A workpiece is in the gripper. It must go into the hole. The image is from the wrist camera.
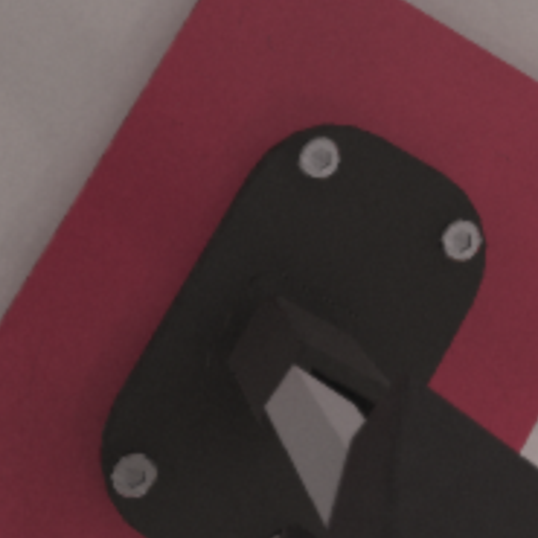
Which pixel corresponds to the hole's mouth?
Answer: [331, 411]

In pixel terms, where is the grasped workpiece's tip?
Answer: [309, 406]

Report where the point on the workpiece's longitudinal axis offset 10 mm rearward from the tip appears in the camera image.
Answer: [327, 434]

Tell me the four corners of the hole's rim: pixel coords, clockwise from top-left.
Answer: [312, 370], [377, 405], [351, 452], [285, 417]

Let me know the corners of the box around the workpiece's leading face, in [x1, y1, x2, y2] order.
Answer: [264, 364, 354, 448]

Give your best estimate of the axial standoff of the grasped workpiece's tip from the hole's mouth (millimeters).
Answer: 3 mm

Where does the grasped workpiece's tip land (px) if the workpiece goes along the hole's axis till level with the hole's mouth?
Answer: [305, 398]

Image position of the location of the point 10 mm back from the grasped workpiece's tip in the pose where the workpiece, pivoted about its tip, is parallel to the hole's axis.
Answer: [328, 435]

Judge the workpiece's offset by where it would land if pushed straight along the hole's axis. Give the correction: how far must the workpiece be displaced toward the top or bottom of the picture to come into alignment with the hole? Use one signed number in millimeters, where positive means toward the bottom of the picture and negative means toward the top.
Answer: +1 mm

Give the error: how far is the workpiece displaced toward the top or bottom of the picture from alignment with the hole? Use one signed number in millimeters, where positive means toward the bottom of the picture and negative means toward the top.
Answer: -1 mm

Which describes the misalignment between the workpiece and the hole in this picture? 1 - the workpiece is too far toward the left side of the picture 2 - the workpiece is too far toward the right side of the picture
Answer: 1

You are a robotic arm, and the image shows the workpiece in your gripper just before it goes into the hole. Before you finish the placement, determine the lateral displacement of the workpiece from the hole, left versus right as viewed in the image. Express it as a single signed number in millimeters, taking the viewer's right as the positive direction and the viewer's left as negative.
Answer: -3 mm

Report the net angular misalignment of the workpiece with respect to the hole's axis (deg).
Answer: 0.8 degrees
